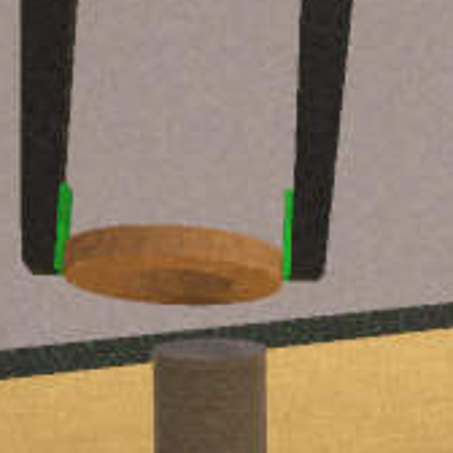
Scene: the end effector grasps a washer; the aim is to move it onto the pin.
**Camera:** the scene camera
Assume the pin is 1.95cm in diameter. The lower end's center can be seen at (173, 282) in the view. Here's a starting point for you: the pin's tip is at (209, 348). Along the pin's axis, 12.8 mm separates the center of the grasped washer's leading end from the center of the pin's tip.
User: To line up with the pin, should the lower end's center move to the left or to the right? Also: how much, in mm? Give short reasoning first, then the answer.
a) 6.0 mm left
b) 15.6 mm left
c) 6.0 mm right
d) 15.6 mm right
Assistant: Lower end at (173, 282), pin at (209, 348)
Gap along the axis ≈ 12.8 mm
Pushed straight on, it lands at (174, 358)
Its miss has a component of 35.7 px to the left
Scale that way ≈ 5.97 px/mm
Offset = 35.7 / 5.97 = 6.0 mm
So: c
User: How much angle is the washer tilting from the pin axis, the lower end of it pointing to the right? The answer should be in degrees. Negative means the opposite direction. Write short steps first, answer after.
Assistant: Lower end at (173, 282)
10 mm back along its center line: (176, 224)
If it were straight, that would be at (172, 222)
The difference has a component of 3.5 px to the right
At about 6.1 px/mm, that's 3.5 / 6.1 = 0.6 mm
Its upper end leans asin(0.6 / 10) = 3° that way, so its lower end points to the left
So: -3
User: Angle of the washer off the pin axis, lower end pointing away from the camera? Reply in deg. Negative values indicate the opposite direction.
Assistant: -21
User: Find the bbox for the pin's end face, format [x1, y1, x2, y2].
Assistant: [152, 338, 266, 359]
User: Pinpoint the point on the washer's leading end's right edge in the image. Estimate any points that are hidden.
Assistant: (282, 287)
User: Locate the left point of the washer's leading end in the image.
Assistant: (62, 277)
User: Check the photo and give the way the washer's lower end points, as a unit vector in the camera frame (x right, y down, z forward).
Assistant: [-0.02, 0.98, -0.22]
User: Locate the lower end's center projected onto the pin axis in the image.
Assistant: (209, 275)
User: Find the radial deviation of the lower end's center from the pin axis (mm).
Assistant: 10.0
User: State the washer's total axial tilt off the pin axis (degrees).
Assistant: 22
